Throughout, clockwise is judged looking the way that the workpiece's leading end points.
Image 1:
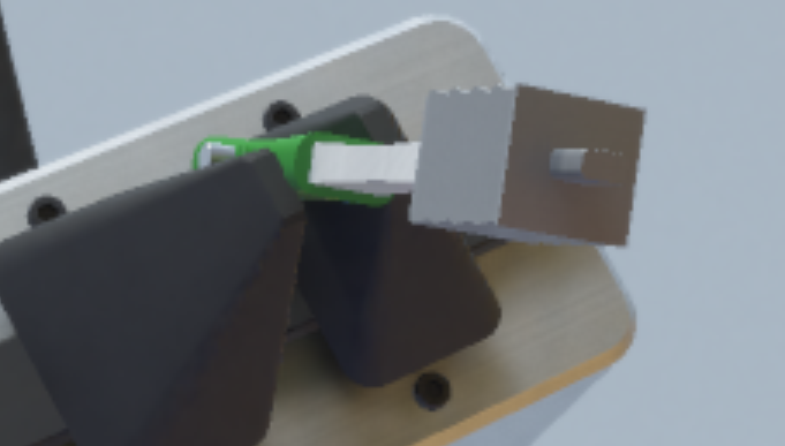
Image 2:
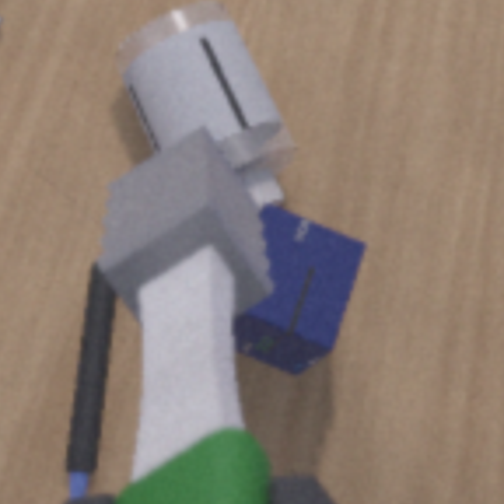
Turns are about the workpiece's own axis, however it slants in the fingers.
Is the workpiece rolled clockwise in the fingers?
no
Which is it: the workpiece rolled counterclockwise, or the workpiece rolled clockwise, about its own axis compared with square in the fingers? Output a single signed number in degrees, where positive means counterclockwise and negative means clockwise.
31
